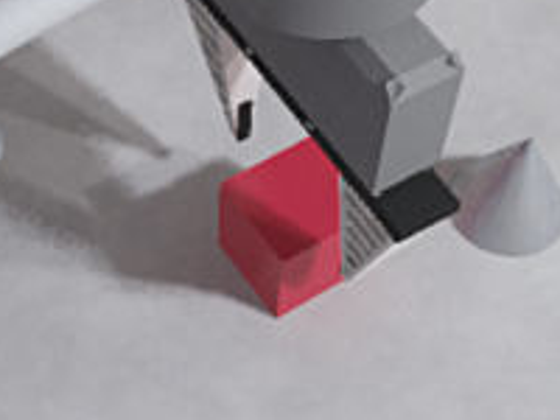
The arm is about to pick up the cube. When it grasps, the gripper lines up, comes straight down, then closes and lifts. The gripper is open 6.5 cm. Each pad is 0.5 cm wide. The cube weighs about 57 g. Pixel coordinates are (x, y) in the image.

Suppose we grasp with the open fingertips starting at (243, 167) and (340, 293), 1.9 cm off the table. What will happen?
It's held firmly, and lifts cleanly.
